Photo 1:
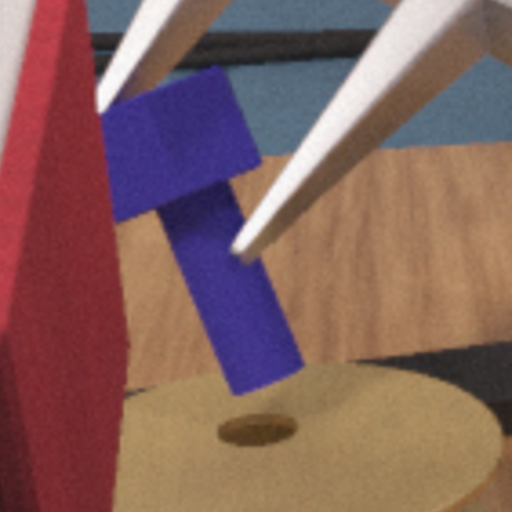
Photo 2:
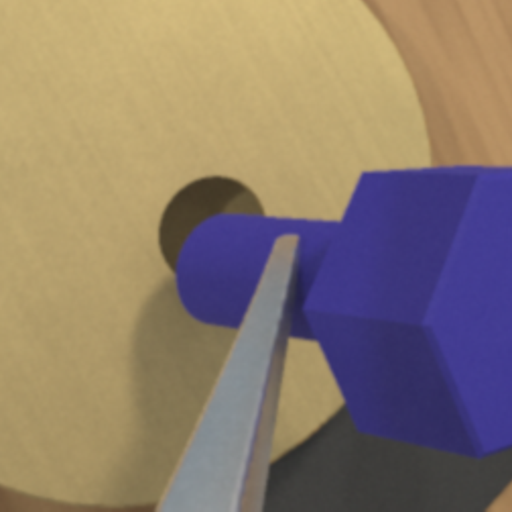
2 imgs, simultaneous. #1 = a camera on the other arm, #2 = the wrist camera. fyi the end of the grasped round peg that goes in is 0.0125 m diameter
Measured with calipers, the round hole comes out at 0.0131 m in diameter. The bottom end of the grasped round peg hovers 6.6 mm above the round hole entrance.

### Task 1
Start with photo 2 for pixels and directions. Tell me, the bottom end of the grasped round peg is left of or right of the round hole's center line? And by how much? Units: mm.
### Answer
0 mm
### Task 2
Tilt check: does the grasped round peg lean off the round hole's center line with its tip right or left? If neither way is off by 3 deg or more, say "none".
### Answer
left
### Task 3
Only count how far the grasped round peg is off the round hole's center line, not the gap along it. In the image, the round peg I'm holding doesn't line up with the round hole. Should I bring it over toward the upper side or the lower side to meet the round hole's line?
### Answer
upper
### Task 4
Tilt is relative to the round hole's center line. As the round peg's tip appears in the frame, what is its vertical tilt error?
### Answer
Tip tilted up
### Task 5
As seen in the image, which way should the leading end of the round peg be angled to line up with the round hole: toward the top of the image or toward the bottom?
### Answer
bottom
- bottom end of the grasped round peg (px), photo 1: (269, 380)
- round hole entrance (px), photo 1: (257, 429)
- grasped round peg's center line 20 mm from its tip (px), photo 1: (220, 263)
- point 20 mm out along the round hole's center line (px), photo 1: (247, 309)
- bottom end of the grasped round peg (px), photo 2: (223, 268)
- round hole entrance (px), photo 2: (213, 230)
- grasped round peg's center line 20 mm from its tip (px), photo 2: (334, 281)
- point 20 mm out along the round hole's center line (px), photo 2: (253, 232)
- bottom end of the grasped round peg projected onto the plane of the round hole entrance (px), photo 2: (210, 266)
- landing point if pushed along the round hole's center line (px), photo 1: (272, 419)
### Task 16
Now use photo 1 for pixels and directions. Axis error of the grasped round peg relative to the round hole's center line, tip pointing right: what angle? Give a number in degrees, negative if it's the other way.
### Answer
17
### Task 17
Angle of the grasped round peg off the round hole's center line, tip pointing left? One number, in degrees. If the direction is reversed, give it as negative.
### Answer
-17
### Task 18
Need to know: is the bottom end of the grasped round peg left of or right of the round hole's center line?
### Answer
right
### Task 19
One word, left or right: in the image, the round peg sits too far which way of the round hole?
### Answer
right
